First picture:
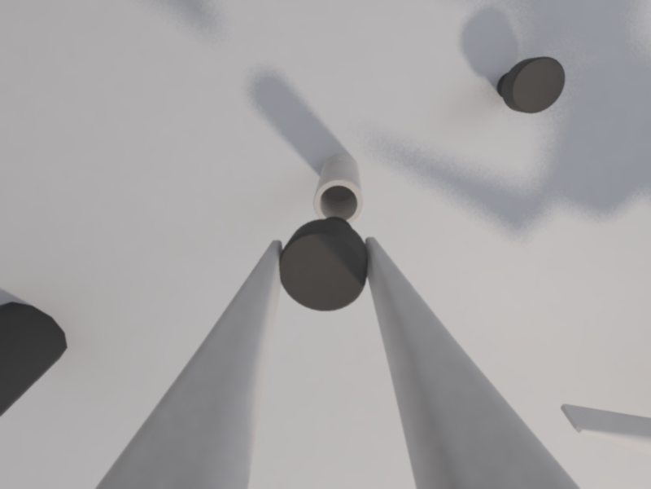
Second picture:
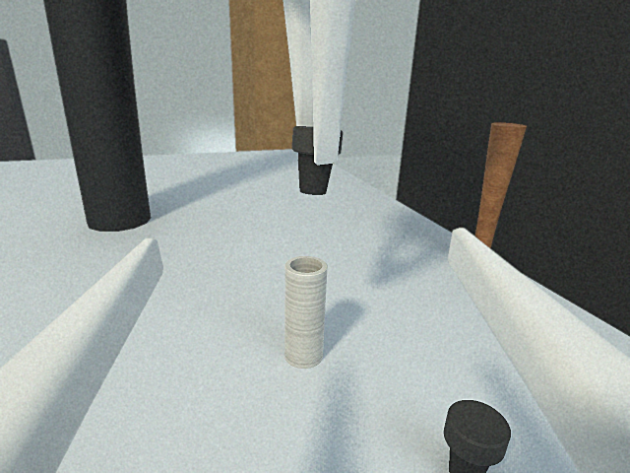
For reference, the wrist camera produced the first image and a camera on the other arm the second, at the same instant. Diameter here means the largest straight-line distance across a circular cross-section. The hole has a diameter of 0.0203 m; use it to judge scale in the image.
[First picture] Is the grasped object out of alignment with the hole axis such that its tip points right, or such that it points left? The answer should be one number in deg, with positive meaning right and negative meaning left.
5

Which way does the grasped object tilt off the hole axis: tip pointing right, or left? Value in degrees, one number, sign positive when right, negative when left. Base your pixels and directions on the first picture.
5

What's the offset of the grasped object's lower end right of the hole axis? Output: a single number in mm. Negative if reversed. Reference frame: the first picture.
-0.6

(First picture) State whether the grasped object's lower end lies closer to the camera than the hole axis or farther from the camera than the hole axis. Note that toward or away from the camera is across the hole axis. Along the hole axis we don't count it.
closer

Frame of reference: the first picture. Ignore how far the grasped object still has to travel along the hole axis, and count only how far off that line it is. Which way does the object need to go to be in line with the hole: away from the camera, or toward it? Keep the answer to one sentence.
It needs to go away from the camera.

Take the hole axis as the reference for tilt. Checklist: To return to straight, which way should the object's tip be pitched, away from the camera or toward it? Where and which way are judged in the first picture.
The tip should be pitched 4° toward the camera.

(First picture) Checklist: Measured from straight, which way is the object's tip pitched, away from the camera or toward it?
The tip is pitched 4° away from the camera.
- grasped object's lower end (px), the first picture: (334, 234)
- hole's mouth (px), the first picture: (338, 204)
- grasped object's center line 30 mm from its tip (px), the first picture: (324, 265)
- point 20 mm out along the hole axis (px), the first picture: (337, 217)
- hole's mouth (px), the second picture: (306, 265)
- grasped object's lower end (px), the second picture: (312, 192)
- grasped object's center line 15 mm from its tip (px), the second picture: (315, 166)
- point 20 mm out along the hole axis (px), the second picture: (307, 235)
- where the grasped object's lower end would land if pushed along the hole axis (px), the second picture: (310, 264)
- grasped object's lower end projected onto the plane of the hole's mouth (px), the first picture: (337, 198)
